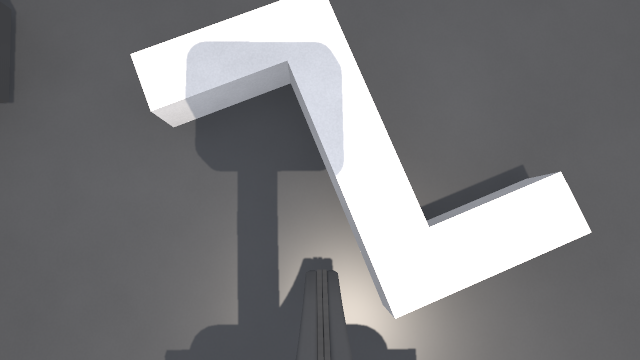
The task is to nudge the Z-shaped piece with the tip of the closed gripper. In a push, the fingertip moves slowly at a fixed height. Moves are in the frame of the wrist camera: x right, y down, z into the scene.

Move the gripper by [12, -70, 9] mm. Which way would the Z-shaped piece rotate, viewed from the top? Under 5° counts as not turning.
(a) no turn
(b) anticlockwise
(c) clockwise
a
